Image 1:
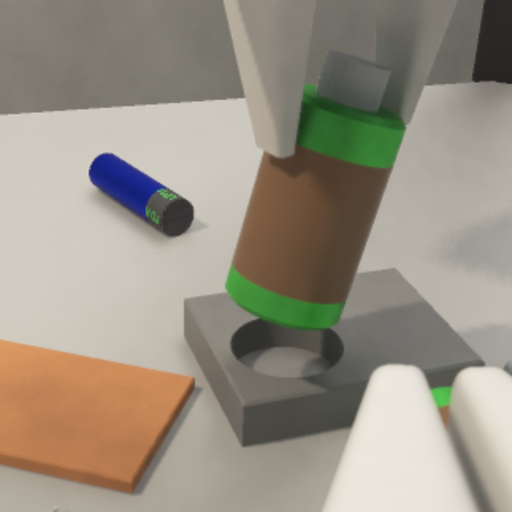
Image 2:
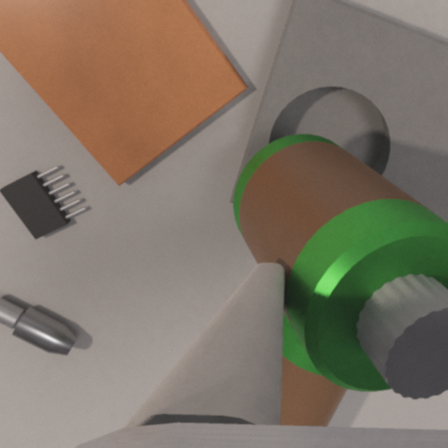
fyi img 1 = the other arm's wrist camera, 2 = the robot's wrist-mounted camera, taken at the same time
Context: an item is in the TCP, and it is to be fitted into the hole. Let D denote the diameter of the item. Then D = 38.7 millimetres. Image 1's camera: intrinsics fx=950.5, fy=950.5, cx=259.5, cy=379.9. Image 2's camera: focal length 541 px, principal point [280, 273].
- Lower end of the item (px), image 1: [280, 306]
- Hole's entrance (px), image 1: [287, 344]
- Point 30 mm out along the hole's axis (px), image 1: [291, 268]
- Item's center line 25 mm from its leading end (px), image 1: [304, 234]
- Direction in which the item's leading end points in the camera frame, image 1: [-0.28, 0.87, 0.40]
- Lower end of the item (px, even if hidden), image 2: [295, 197]
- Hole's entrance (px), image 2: [329, 149]
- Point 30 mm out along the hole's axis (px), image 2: [335, 178]
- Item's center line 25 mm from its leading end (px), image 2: [325, 231]
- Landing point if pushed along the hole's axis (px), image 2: [295, 173]
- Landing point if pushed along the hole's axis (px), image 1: [277, 365]

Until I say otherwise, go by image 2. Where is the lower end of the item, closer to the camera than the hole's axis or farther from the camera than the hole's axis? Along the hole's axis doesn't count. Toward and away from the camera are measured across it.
Farther

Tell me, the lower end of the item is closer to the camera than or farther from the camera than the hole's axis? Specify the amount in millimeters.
7 mm farther

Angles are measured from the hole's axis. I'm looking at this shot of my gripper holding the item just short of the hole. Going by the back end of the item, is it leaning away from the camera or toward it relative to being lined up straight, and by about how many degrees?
Away from the camera, 3°

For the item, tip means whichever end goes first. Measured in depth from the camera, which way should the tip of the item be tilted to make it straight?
Away from the camera
